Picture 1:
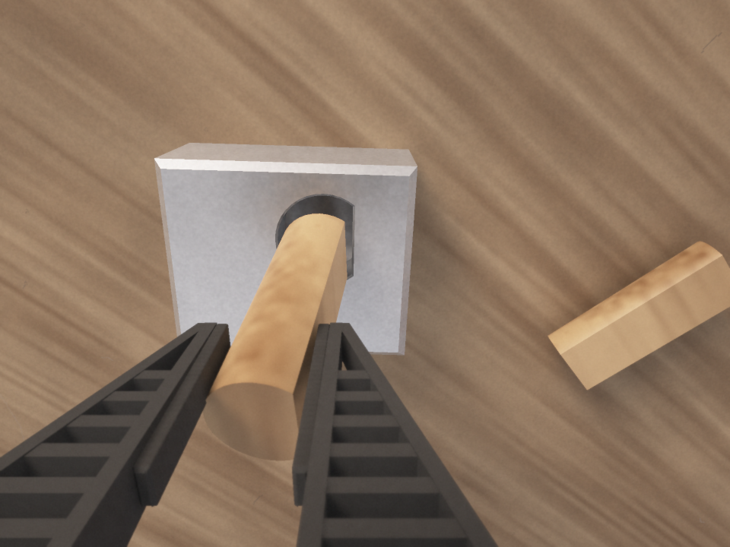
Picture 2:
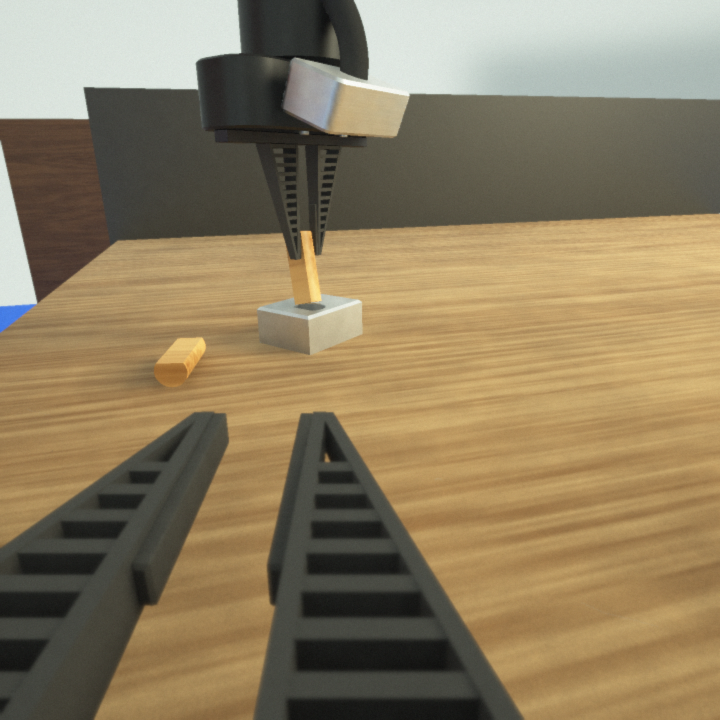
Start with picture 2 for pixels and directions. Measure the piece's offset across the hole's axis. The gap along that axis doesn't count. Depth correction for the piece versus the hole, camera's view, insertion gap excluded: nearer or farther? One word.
nearer
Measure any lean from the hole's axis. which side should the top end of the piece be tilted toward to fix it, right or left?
right
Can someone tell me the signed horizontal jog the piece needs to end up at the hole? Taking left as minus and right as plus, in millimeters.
+0.7 mm
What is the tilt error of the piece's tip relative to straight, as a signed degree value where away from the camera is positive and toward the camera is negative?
-15°
